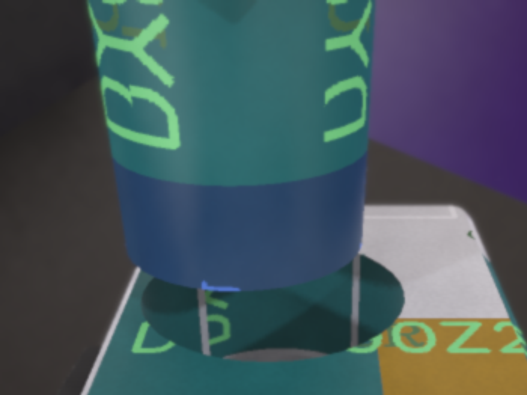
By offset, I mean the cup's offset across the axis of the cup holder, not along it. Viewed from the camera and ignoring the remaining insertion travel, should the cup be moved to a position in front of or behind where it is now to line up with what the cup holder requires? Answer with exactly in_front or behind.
in_front
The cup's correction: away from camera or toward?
Toward the camera.
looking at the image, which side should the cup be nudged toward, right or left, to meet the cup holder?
right
